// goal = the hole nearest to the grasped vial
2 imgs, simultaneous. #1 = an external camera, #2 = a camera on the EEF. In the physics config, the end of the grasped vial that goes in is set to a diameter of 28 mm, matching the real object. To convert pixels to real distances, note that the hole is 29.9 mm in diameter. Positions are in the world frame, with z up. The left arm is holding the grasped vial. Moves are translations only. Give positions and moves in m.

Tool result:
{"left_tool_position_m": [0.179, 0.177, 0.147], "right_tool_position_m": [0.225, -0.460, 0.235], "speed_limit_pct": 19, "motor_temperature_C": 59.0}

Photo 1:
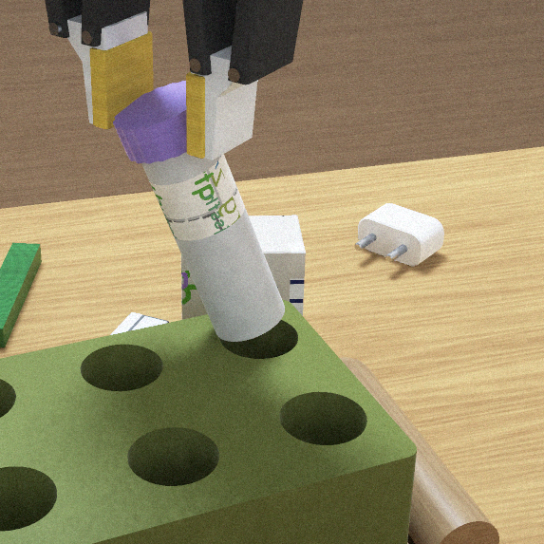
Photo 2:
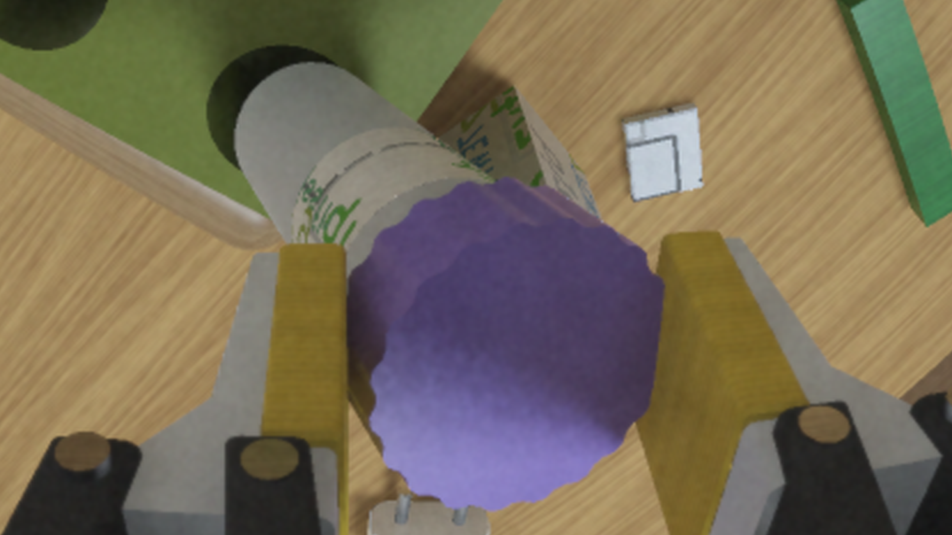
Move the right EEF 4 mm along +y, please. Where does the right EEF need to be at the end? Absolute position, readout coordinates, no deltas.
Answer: [0.225, -0.456, 0.235]
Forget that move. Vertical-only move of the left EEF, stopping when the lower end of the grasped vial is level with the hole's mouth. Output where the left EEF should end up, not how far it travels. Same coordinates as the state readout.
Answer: [0.179, 0.177, 0.142]
